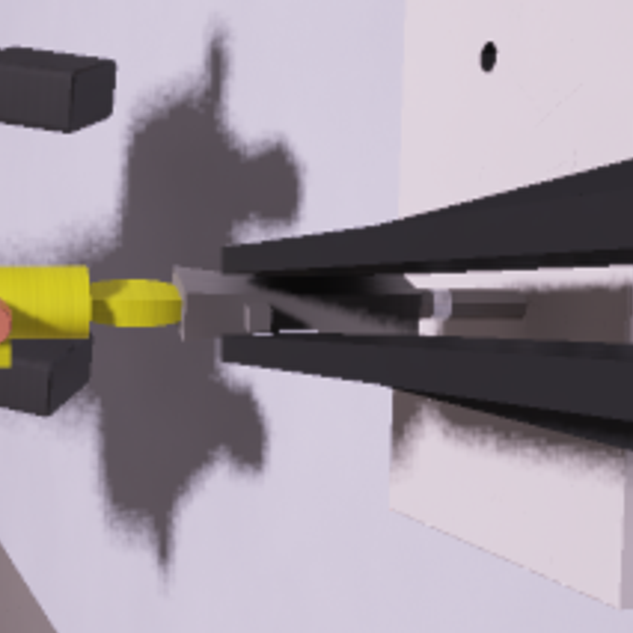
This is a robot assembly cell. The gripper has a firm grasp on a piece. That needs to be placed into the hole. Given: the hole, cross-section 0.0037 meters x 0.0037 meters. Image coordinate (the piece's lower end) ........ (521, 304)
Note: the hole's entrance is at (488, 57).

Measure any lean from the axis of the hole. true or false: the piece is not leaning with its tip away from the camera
true
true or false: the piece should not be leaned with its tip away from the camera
false
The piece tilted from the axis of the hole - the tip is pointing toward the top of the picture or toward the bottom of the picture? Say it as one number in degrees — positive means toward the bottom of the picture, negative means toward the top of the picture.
-1.0
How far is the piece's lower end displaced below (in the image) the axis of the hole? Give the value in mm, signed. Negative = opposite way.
29
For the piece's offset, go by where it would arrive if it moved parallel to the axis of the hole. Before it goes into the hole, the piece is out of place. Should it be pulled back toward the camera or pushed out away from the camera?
Pushed out
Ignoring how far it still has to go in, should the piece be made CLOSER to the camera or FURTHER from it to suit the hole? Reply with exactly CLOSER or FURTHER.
FURTHER
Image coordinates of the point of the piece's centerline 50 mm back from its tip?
(95, 302)
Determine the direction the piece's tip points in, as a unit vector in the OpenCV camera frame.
[1.00, 0.00, 0.09]
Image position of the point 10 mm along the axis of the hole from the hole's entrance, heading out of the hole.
(416, 52)
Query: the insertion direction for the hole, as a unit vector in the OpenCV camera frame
[0.96, 0.00, 0.29]
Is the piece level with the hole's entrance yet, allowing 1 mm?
Yes
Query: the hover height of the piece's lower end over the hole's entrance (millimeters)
1 mm
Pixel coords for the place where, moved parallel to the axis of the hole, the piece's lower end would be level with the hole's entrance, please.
(527, 304)
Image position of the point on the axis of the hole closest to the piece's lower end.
(482, 56)
